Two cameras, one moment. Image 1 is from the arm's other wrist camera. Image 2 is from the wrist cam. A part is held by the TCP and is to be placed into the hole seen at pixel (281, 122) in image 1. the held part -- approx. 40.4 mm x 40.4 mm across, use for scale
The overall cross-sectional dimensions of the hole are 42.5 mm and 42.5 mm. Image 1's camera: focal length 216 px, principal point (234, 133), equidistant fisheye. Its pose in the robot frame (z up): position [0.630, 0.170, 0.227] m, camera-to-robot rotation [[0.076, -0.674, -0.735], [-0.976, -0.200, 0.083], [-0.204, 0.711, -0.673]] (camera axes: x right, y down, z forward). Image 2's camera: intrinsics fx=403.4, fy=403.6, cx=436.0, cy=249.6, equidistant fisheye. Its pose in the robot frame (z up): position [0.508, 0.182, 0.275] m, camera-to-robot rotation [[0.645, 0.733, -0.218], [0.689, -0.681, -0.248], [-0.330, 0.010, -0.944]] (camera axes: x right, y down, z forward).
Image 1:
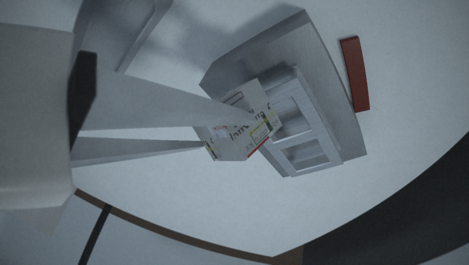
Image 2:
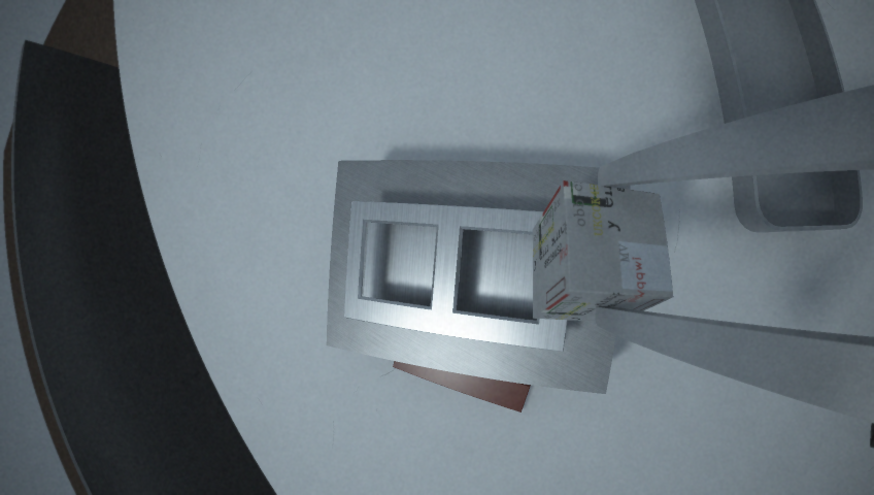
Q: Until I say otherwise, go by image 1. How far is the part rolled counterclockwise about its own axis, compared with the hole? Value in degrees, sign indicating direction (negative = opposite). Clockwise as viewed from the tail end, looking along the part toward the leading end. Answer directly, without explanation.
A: 4
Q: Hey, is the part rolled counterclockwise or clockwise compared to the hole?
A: counterclockwise
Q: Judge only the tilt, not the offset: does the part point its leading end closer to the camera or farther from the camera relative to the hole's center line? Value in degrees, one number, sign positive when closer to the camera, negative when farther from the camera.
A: -1
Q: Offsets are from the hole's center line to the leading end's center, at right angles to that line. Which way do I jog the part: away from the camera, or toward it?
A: away
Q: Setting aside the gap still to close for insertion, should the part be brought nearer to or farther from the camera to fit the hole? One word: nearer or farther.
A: farther
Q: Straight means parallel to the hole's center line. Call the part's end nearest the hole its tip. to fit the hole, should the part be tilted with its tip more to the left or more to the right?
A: left
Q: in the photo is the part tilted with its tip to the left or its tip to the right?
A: right
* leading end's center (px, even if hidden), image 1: (253, 106)
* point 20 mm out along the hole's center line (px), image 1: (280, 137)
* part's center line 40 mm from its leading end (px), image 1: (218, 133)
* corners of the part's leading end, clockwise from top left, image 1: (227, 92), (257, 78), (281, 124), (249, 130)
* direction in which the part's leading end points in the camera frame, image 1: [0.66, -0.54, 0.52]
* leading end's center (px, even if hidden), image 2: (575, 275)
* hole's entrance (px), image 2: (499, 274)
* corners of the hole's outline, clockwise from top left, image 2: (462, 228), (545, 235), (536, 321), (455, 310)
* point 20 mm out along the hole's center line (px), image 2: (491, 277)
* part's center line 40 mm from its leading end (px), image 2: (614, 243)
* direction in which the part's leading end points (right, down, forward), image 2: [-0.03, 0.35, 0.94]
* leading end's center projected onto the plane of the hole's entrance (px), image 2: (575, 273)
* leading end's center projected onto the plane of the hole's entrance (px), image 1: (255, 95)
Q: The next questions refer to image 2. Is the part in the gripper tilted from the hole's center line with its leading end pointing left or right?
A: left
